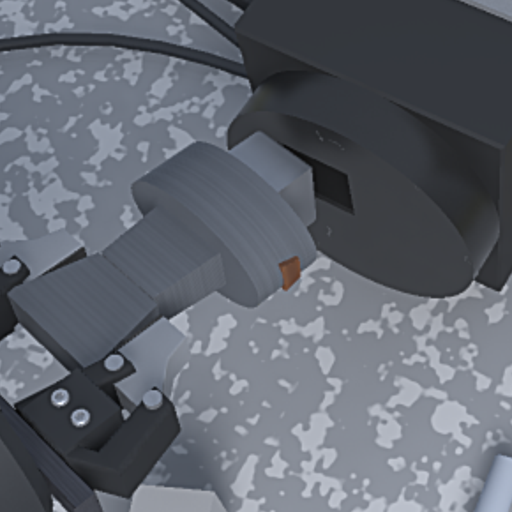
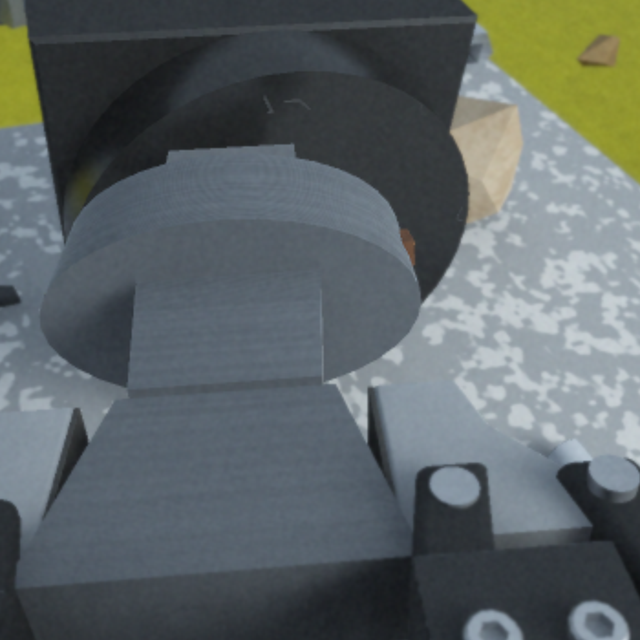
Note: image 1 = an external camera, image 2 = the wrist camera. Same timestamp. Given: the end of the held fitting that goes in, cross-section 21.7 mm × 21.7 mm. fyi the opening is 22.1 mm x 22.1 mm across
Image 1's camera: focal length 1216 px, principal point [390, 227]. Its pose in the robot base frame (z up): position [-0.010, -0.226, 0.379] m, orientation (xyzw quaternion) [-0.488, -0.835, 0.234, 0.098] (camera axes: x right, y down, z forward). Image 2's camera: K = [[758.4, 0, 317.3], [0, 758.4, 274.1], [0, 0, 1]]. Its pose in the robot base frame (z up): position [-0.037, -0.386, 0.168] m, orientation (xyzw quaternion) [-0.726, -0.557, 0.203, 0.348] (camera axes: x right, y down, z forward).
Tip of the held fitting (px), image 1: [289, 174]
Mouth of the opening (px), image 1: [316, 179]
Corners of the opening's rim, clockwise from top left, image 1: [280, 144], [344, 174], [351, 212], [290, 183]
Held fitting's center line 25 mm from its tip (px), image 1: [223, 222]
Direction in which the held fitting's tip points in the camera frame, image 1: [0.70, -0.55, 0.46]
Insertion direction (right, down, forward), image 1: [0.50, -0.77, 0.39]
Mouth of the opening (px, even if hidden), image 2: [239, 223]
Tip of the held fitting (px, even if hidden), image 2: [237, 200]
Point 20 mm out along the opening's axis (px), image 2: [264, 291]
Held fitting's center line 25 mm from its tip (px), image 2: [234, 274]
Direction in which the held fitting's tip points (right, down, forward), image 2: [-0.07, -0.54, 0.84]
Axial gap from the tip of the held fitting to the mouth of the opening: 8 mm
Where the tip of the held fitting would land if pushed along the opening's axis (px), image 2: [227, 174]
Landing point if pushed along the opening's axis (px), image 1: [304, 153]
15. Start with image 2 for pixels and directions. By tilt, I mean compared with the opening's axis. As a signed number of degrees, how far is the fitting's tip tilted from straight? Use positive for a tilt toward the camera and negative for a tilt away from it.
-14°
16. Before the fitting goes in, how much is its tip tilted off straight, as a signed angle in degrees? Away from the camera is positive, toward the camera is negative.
+14°
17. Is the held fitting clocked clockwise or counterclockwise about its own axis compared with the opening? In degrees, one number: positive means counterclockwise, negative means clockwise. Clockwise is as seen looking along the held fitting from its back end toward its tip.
5
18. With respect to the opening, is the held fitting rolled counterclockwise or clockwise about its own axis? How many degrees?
5 degrees counterclockwise
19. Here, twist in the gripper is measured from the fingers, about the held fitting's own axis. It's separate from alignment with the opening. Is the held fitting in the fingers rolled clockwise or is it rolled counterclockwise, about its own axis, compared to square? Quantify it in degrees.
0 degrees
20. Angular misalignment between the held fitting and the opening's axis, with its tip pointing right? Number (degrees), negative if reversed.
10
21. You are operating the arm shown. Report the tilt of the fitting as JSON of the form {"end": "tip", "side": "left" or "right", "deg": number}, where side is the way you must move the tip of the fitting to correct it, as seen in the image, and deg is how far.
{"end": "tip", "side": "left", "deg": 10}
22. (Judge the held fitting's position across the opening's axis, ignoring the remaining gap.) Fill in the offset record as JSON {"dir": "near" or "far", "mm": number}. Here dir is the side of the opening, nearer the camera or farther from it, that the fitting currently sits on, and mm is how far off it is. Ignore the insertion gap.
{"dir": "near", "mm": 12}
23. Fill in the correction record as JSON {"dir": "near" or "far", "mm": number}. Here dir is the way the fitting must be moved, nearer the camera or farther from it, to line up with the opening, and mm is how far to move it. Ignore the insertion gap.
{"dir": "far", "mm": 12}
